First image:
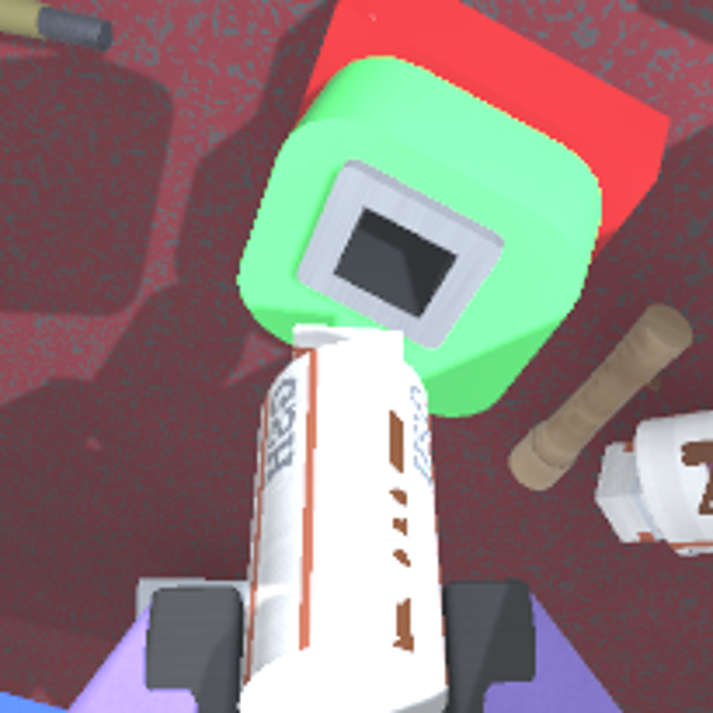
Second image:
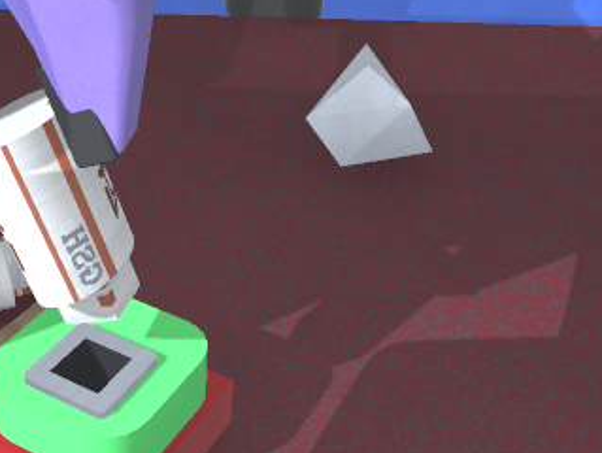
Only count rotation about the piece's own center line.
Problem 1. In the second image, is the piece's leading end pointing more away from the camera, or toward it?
away
